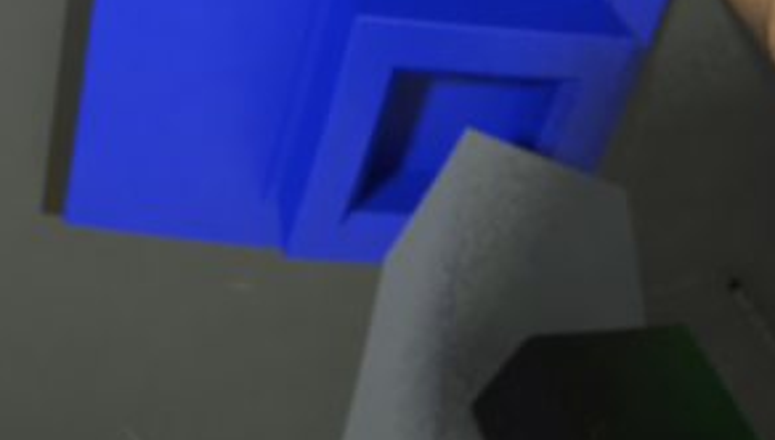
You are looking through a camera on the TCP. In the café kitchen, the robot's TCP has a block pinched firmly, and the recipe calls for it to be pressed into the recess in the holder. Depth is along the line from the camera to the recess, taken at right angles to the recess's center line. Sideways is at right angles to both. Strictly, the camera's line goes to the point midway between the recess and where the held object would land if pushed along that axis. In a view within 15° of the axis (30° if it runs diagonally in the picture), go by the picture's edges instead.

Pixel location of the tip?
(503, 226)

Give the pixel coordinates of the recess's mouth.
(460, 159)

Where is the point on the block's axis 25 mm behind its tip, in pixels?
(496, 369)

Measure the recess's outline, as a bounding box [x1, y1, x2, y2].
[355, 79, 566, 227]

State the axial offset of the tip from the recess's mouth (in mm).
14.1 mm

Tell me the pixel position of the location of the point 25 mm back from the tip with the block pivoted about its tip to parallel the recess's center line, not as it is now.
(556, 373)

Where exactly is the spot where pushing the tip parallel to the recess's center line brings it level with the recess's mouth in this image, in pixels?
(477, 159)

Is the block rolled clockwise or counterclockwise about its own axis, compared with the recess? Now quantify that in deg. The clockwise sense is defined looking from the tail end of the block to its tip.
clockwise, 9 deg

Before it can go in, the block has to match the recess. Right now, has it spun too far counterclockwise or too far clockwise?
clockwise

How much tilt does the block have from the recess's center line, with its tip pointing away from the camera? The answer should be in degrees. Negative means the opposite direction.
10

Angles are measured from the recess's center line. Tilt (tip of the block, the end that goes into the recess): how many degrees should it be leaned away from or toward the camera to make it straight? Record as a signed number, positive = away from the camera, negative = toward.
-10°

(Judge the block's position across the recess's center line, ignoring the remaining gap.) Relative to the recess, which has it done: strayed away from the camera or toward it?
away

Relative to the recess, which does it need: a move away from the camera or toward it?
toward

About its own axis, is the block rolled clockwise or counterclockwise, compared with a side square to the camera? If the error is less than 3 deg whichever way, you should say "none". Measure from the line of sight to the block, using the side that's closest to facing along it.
clockwise

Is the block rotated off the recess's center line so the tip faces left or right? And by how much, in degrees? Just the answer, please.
right, 14 deg

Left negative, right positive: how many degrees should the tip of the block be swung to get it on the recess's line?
-14°

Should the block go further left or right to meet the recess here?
left

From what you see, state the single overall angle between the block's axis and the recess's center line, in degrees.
17 deg
